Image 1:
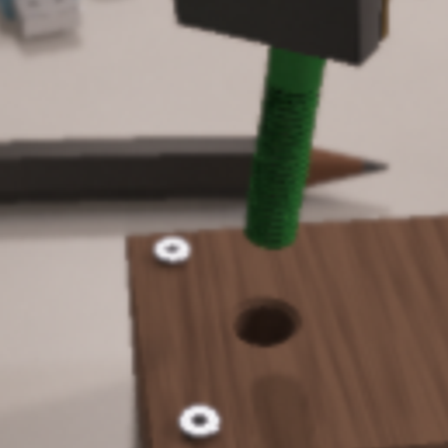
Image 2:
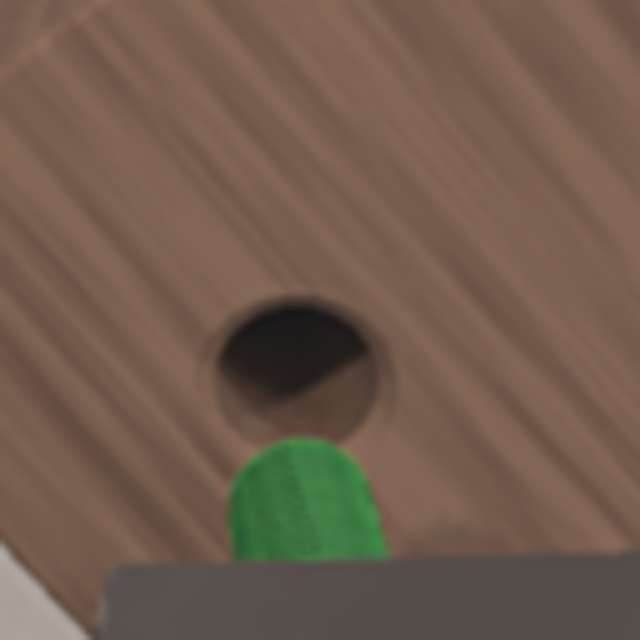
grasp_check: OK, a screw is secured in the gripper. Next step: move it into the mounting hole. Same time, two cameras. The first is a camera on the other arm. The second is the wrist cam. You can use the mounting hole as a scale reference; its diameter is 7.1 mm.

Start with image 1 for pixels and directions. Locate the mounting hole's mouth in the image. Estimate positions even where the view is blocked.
(264, 321)
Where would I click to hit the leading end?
(269, 234)
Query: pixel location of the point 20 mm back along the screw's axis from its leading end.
(294, 76)
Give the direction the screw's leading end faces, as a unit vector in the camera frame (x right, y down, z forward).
[-0.09, 0.69, 0.72]
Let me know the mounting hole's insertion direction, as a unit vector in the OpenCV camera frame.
[0.00, 0.70, 0.71]
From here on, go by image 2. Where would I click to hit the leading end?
(299, 504)
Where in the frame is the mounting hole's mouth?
(296, 388)
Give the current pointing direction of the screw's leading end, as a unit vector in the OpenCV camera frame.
[-0.13, -0.39, 0.91]
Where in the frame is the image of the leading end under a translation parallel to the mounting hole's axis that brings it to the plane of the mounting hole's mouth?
(297, 378)
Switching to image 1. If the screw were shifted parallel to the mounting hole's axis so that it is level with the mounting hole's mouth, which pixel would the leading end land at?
(266, 318)
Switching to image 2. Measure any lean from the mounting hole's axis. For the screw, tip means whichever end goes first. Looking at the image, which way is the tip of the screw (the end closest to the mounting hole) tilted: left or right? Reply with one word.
left
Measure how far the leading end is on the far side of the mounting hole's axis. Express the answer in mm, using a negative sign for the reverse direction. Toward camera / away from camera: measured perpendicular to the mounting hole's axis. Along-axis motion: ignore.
0
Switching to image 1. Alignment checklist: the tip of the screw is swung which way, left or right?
left
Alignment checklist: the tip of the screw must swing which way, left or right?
right
